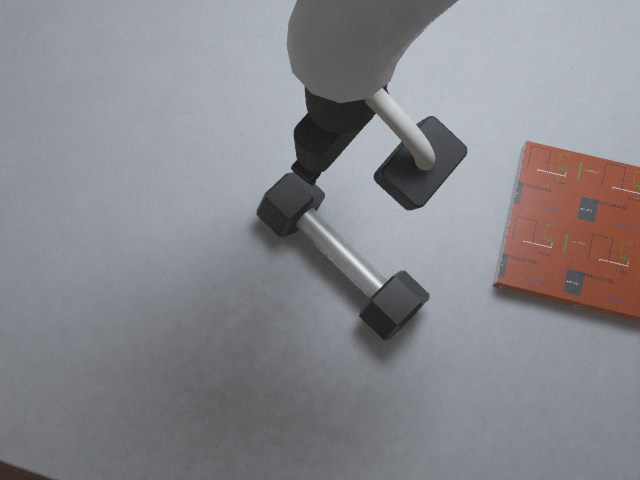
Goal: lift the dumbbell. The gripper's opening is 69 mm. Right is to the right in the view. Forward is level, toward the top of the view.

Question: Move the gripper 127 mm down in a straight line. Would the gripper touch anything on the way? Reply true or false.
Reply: true
